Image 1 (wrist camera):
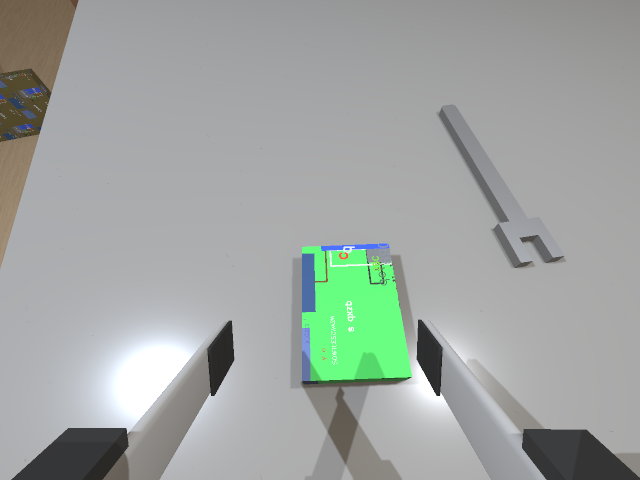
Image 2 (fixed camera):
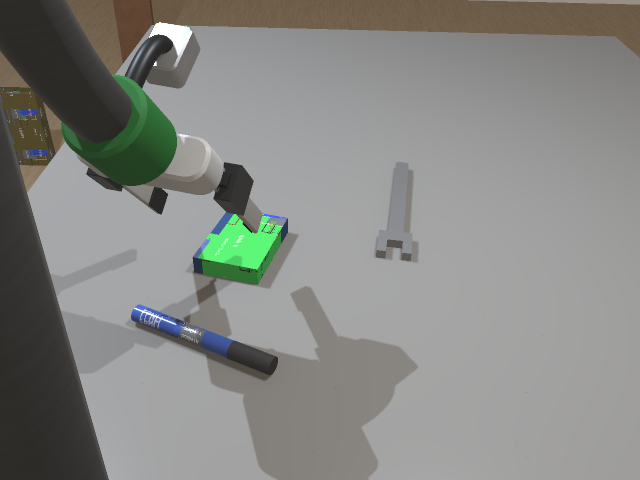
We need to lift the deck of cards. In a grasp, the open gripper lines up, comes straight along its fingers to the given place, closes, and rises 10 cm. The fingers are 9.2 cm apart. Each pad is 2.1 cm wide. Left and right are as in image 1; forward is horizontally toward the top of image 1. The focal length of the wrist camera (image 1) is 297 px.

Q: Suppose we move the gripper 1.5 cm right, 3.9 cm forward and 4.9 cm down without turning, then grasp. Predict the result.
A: It's held firmly, and lifts cleanly.

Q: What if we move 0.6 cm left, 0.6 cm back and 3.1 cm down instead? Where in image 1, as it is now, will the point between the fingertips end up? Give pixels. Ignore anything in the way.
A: [314, 363]

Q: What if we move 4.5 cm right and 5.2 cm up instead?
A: [452, 304]

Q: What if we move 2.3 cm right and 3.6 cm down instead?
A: [363, 353]

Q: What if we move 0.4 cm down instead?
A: [324, 341]

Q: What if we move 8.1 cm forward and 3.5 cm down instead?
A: [324, 238]

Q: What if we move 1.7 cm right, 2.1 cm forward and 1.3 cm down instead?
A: [354, 307]

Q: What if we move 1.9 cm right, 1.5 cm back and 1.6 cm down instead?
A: [361, 376]

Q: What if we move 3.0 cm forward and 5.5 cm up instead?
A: [322, 229]
